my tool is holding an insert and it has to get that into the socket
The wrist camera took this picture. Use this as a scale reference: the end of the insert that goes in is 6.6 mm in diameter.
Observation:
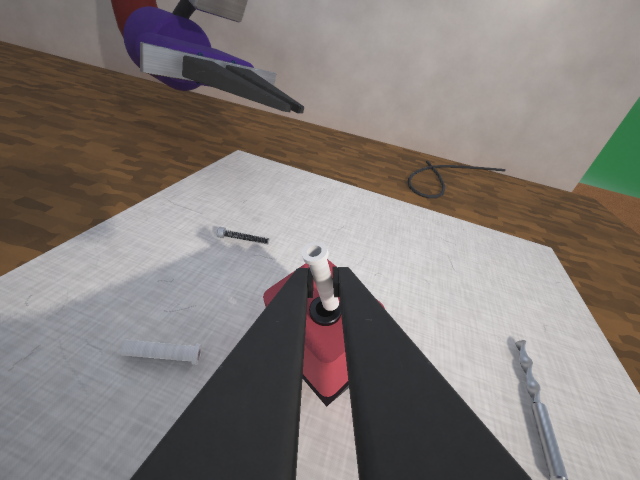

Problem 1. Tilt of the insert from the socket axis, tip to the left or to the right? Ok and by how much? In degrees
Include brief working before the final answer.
Tip at [330, 303]
30 mm back along its center line: [315, 254]
If it were straight, that would be at [331, 254]
The difference has a component of 15.9 px to the left
At about 2.95 px/mm, that's 15.9 / 2.95 = 5.4 mm
Its back end leans asin(5.4 / 30) = 10° that way, so its tip points to the right
Answer: 10 deg right
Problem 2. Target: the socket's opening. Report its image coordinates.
[325, 308]
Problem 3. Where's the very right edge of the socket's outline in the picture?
[335, 308]
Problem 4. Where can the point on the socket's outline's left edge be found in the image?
[315, 308]
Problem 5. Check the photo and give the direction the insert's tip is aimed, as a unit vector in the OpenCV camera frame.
[0.20, 0.69, 0.70]
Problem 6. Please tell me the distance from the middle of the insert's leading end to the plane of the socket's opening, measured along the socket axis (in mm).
3.4
